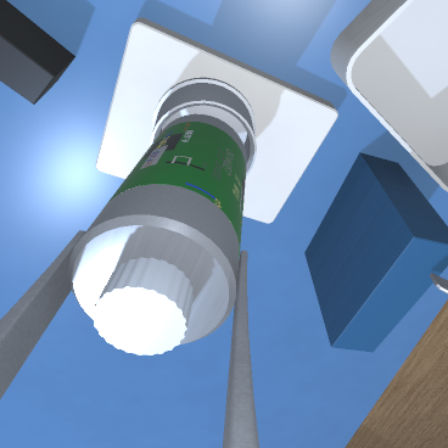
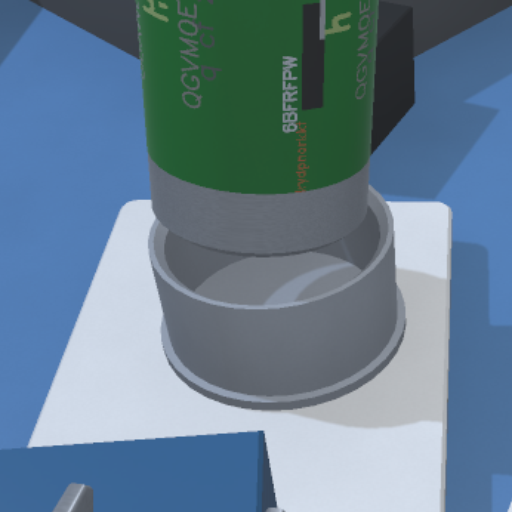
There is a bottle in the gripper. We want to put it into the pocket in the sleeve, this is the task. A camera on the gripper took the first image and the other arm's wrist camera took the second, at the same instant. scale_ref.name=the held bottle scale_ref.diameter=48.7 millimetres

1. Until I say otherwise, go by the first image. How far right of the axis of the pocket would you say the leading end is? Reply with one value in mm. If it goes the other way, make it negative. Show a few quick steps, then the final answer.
Leading end at [201, 158], pocket at [204, 151]
Gap along the axis ≈ 5.0 mm
Pushed straight in, it lands at [201, 154]
Its miss has a component of 3.0 px left
Scale that way ≈ 1.87 px/mm
Offset = 3.0 / 1.87 = 1.6 mm
Final answer: -1.6
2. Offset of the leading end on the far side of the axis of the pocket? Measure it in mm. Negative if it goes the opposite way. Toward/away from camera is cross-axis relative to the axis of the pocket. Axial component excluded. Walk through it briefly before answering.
The first image: leading end at [201, 158], pocket at [204, 151]
The second image: leading end at [261, 209], pocket at [271, 229]
Let g be the gap along the axis, d the offset away from the first image's camera, and s the offset to the right in the first image
s ≈ -1.6 mm
In the first image it looks 3.8 mm out along the axis: 0.48 g + 0.88 d + 0.01 s = 3.8
In the second image it looks 4.9 mm out along the axis: 0.81 g - 0.06 d - 0.58 s = 4.9
Solving: g = 5.0 mm, d = 1.6 mm
Final answer: 1.6
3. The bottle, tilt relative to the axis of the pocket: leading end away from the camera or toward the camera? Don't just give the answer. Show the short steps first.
If it were straight, the bottle would be seen about 30° from end-on
It's seen about 23° from end-on
Its back end leans 30 - 23 = 7° toward the camera, so its leading end points away from the camera
Final answer: Away
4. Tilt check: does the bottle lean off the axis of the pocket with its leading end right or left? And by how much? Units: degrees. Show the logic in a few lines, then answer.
Leading end at [201, 158]
50 mm back along its center line: [184, 202]
If it were straight, that would be at [198, 217]
The difference has a component of 14.2 px left
At about 2.42 px/mm, that's 14.2 / 2.42 = 5.9 mm
Its back end leans asin(5.9 / 50) = 7° that way, so its leading end points right
Final answer: Right, 7°
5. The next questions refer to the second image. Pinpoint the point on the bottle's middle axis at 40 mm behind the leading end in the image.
[259, 34]
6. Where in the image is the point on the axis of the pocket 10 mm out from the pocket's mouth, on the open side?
[266, 193]
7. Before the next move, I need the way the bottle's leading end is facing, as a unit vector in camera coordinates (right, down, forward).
[-0.08, 0.80, 0.59]
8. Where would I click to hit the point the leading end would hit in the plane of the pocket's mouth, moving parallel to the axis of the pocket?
[263, 227]
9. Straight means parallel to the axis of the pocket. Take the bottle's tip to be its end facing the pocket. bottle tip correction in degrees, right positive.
7
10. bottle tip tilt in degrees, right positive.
-7
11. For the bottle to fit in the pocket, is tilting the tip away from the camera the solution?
Yes
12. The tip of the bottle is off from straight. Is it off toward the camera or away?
toward
